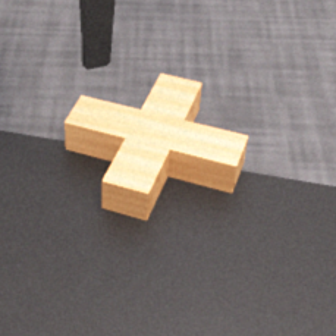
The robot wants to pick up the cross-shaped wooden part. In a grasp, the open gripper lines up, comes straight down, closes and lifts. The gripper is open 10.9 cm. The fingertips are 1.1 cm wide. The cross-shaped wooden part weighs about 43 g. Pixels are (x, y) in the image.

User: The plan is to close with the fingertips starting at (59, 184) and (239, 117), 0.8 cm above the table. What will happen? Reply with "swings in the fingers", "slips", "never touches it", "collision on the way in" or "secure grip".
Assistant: secure grip
